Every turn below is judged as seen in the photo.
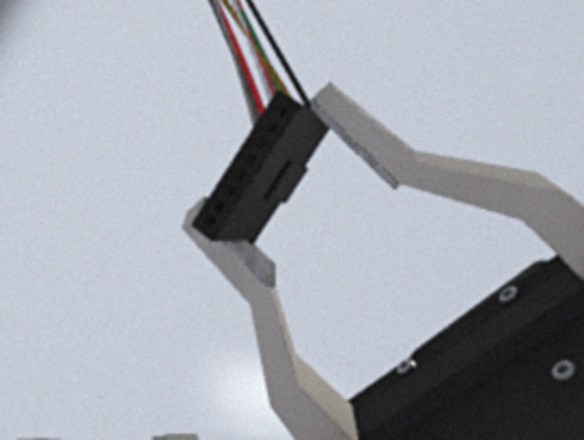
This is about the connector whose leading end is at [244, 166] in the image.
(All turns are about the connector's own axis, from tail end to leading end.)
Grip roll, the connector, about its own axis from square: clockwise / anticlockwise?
Anticlockwise

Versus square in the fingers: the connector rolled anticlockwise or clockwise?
Anticlockwise
